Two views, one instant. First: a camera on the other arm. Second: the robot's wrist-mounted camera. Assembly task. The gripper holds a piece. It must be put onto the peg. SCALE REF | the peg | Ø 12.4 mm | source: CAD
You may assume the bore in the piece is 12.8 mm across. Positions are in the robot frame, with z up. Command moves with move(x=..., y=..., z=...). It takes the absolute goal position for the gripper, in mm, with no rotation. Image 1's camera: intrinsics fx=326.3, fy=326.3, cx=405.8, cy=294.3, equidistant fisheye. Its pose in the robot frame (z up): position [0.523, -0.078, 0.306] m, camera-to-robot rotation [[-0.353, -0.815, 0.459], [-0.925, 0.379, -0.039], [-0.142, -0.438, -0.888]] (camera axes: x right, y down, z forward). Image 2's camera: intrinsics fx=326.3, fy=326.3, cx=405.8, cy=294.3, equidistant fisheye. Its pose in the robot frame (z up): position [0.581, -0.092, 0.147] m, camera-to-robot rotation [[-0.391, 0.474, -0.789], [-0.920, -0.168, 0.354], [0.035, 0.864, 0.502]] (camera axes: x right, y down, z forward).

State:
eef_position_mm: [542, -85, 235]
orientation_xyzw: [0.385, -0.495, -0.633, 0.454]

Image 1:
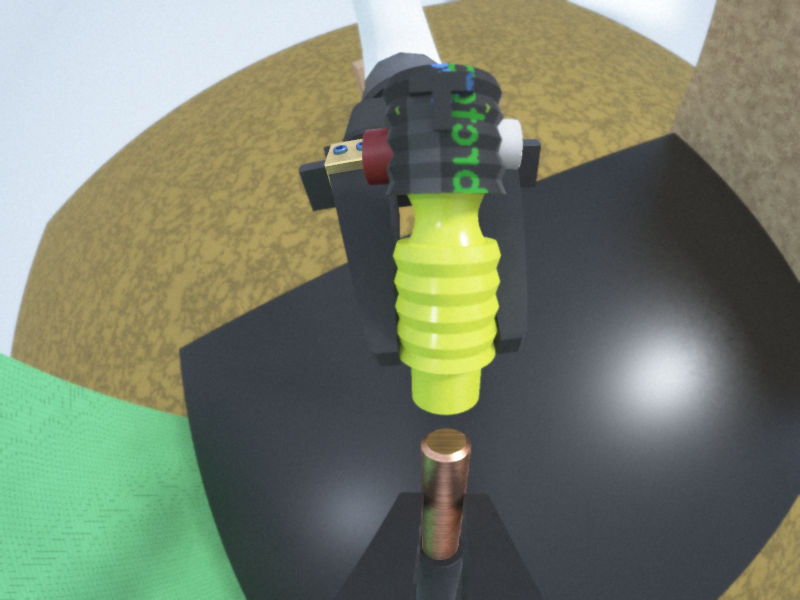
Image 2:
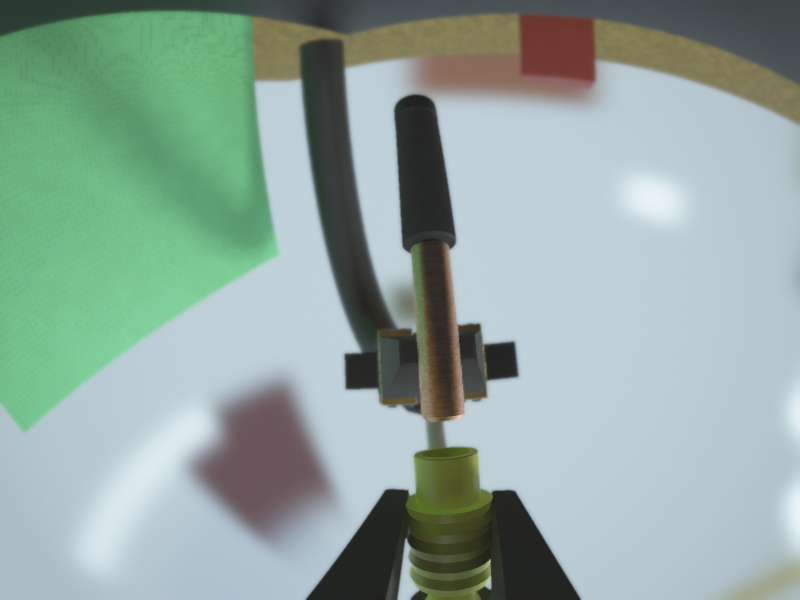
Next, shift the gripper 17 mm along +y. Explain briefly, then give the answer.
Now at [542, -85, 235]
Move by [0, 17, 0]
x: 542 + 0 = 542
y: -85 + 17 = -68
z: 235 + 0 = 235
Answer: move(x=542, y=-68, z=235)
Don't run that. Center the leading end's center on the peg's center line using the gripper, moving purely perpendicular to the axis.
move(x=536, y=-83, z=241)
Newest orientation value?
[0.385, -0.495, -0.633, 0.454]
